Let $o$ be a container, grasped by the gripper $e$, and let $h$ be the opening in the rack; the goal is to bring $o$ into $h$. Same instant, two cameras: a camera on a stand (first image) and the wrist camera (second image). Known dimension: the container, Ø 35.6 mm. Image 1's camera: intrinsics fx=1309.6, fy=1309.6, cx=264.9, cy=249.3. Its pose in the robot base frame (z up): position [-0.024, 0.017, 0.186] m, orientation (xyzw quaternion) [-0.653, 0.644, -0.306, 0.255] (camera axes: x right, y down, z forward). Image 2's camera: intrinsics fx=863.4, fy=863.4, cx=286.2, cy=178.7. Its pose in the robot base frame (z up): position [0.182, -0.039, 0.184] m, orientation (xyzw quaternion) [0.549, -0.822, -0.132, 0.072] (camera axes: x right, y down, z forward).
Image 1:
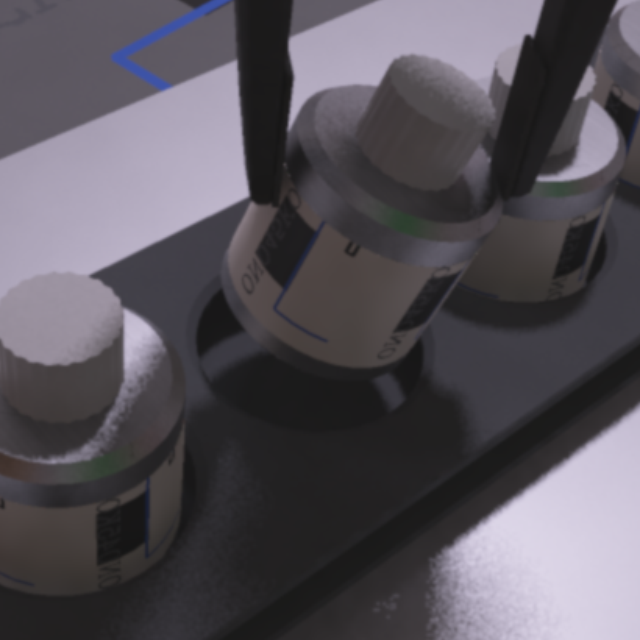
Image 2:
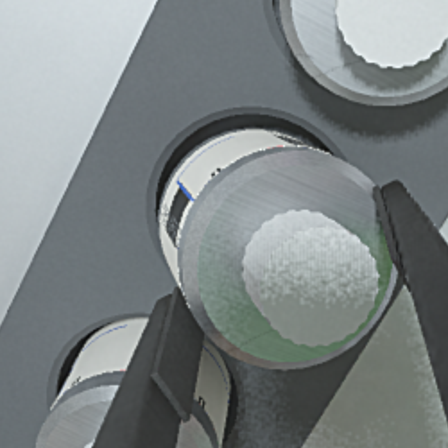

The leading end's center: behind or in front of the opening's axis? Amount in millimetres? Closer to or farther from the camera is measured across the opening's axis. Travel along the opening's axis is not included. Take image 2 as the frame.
0.9 mm in front
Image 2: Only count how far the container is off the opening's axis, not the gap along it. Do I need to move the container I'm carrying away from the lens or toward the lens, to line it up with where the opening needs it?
I need to move it away from the lens.
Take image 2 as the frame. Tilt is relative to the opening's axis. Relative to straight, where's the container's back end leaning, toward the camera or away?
It's leaning toward the camera.
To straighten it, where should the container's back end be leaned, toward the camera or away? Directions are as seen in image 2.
It should be leaned away from the camera.
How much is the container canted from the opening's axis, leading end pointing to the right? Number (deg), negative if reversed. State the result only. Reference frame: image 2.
-14.4
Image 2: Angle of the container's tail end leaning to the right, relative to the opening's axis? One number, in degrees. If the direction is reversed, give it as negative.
14.4
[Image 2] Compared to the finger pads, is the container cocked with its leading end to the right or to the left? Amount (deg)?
18.0° left
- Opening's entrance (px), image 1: (310, 336)
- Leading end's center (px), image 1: (312, 307)
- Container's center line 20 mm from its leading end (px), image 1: (361, 227)
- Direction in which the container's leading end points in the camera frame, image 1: [-0.37, 0.69, 0.62]
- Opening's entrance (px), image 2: (252, 212)
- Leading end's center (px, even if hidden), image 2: (247, 217)
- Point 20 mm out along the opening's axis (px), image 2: (245, 248)
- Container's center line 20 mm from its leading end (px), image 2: (271, 240)
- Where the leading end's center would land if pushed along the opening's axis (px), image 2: (249, 207)
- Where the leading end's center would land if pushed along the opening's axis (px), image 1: (309, 331)
